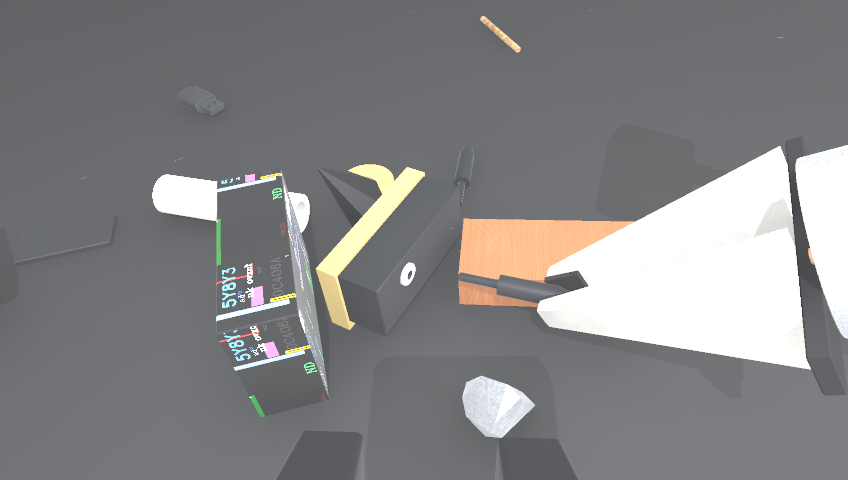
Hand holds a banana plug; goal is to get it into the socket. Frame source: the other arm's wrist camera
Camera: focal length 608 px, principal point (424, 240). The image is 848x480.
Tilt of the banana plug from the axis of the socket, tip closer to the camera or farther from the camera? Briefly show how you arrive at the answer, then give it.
Tip at (459, 276)
30 mm back along its center line: (526, 290)
If it were straight, that would be at (522, 299)
The difference has a component of 1.9 px farther from the camera
At about 0.55 px/mm, that's 1.9 / 0.55 = 3.5 mm
Its back end leans asin(3.5 / 30) = 7° that way, so its tip points closer to the camera
Final answer: Closer
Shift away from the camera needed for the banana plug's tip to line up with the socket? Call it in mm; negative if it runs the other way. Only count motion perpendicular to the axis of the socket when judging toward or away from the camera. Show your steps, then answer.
Tip at (459, 276), socket at (409, 274)
Gap along the axis ≈ 20.1 mm
Pushed straight in, it lands at (419, 261)
Its miss has a component of 4.7 px farther from the camera
Scale that way ≈ 0.89 px/mm
Offset = 4.7 / 0.89 = 5.3 mm
Final answer: -5.3
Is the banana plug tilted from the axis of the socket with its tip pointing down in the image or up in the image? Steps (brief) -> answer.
Tip at (459, 276)
30 mm back along its center line: (526, 290)
If it were straight, that would be at (522, 299)
The difference has a component of 10.5 px up in the image
At about 2.37 px/mm, that's 10.5 / 2.37 = 4.4 mm
Its back end leans asin(4.4 / 30) = 8° that way, so its tip points down in the image
Final answer: Down
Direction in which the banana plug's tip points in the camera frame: [-0.94, -0.18, 0.28]
